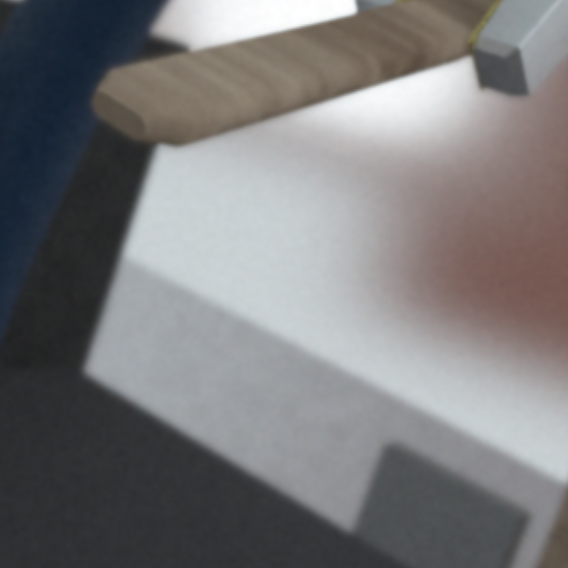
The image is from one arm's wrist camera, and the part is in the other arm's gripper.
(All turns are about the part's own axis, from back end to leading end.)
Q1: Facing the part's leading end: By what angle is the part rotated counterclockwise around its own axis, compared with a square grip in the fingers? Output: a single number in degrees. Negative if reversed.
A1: -8.7
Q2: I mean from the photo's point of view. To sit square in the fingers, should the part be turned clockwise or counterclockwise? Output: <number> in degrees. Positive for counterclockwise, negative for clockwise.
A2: 8.7
